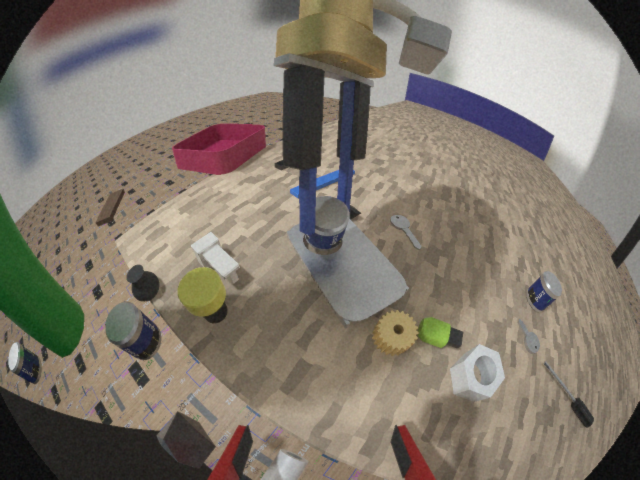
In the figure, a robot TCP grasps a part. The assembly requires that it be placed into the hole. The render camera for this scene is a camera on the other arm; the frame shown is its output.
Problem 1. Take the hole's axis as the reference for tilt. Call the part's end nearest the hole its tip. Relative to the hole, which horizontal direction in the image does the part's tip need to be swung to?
Right
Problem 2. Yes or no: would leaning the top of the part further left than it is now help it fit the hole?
yes
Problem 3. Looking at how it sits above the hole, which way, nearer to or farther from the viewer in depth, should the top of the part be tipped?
Away from the viewer
